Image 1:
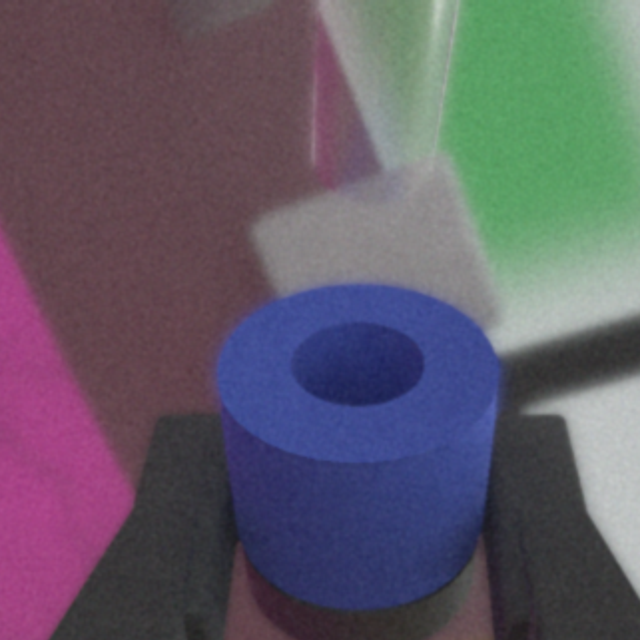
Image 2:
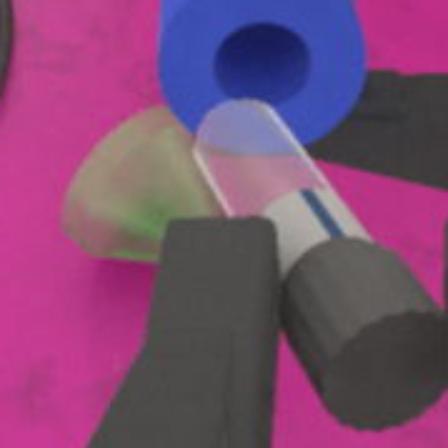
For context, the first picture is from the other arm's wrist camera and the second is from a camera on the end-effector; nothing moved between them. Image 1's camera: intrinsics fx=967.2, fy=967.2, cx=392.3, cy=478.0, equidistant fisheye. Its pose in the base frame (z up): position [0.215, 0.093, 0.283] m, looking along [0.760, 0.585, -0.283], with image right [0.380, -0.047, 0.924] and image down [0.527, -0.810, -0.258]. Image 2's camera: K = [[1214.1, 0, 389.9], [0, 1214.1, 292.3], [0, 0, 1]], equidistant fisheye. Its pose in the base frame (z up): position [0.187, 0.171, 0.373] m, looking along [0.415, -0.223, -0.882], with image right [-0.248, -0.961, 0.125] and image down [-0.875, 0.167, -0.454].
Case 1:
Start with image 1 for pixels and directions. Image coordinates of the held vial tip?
(371, 165)

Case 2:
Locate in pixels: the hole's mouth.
(358, 362)

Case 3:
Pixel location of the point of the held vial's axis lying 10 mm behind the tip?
(381, 66)

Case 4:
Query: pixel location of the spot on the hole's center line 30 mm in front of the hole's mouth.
(356, 29)

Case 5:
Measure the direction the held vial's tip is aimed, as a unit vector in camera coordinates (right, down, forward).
[-0.08, 0.48, 0.87]

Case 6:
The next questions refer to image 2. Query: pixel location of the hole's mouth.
(262, 66)

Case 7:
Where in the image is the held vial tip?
(235, 137)

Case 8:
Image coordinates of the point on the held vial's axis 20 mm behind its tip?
(300, 234)

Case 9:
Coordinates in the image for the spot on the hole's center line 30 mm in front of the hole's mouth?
(278, 215)

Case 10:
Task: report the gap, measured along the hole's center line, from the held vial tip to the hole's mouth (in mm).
17.2

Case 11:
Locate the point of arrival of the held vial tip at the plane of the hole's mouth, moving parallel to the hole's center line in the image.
(231, 59)

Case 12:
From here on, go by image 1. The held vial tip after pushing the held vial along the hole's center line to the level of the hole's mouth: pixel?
(370, 336)

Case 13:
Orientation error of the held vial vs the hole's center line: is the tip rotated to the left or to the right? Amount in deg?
4° left

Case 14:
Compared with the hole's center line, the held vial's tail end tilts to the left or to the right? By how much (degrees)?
4° right

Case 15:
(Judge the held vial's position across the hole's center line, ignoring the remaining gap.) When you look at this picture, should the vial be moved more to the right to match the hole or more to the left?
left

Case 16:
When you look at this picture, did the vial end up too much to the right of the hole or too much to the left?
right

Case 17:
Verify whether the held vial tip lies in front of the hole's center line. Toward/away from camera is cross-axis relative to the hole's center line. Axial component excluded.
no

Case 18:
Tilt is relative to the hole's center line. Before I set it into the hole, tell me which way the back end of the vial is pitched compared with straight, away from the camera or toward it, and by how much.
Toward the camera by 15°

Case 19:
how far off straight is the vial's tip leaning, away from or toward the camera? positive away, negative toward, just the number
+15°

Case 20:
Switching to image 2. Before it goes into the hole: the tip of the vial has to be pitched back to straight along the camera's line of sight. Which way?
Toward the lens

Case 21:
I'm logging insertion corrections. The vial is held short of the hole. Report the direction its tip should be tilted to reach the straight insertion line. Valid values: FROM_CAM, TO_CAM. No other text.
TO_CAM

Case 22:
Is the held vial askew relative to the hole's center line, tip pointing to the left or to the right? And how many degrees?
16° left

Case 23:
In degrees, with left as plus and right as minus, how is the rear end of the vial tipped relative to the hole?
-16°

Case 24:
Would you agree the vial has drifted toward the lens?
Yes

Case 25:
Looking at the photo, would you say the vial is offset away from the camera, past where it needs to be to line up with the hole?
No
